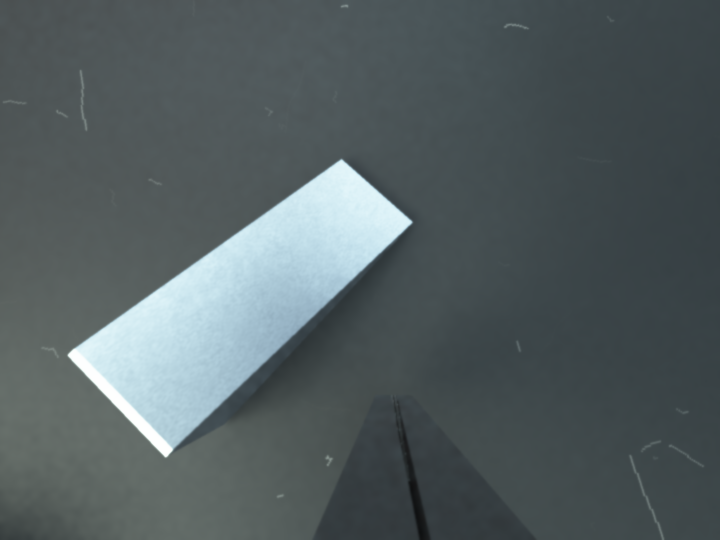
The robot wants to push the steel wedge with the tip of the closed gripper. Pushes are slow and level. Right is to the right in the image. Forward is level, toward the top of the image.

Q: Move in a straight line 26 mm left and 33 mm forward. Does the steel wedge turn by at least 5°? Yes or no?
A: Yes

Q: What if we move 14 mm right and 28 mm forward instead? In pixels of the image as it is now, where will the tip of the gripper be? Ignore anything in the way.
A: (439, 305)

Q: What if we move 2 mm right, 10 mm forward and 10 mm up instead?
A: (403, 371)
